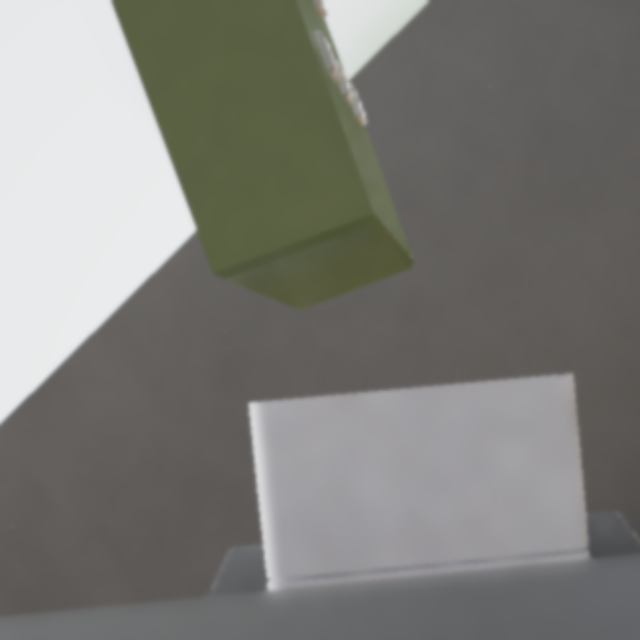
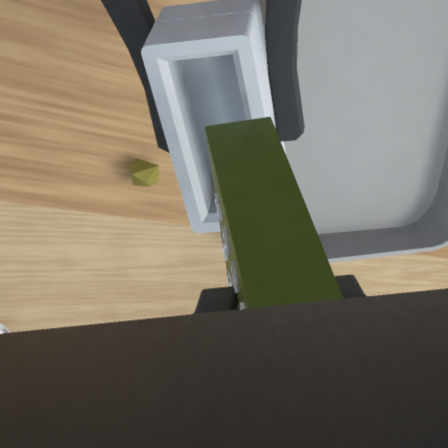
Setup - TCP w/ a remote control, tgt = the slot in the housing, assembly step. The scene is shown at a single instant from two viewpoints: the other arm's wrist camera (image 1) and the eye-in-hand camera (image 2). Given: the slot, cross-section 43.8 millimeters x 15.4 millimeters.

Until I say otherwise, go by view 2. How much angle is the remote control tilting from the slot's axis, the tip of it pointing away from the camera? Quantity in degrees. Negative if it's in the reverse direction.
5

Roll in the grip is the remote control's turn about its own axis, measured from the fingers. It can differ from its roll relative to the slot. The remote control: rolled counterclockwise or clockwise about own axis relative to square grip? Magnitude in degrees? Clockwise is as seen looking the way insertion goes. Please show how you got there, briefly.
Across its tip, its midline runs from (219, 205) to (274, 196)
Square in the fingers, that would run from (219, 205) to (274, 196)
So it's rolled about 0°
=> 0°

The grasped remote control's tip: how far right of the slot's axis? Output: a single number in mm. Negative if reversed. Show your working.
Tip at (247, 200), slot at (218, 143)
Gap along the axis ≈ 13.4 mm
Pushed straight in, it lands at (252, 170)
Its miss has a component of 38.7 px right
Scale that way ≈ 4.03 px/mm
Offset = 38.7 / 4.03 = 9.6 mm
=> 9.6

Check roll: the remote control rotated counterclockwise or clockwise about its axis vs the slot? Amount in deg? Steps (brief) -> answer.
Across its tip, its midline runs from (219, 205) to (274, 196)
Matched to the slot, that would run from (220, 207) to (274, 194)
So it's rolled about 5° clockwise
=> Clockwise, 5°

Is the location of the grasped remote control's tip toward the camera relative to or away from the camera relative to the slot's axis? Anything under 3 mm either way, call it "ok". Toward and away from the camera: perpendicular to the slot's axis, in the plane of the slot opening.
Away

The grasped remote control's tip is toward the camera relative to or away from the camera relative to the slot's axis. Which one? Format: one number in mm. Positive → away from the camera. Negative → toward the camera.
5.5
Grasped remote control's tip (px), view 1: (329, 273)
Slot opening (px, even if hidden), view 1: (413, 399)
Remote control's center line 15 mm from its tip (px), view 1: (276, 129)
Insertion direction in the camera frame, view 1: [0.09, 0.99, 0.06]
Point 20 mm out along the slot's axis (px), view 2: (207, 189)
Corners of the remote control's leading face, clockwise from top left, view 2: (207, 127), (267, 118), (281, 263), (229, 273)
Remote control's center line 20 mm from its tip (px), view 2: (261, 249)
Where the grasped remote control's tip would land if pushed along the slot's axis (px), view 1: (343, 408)
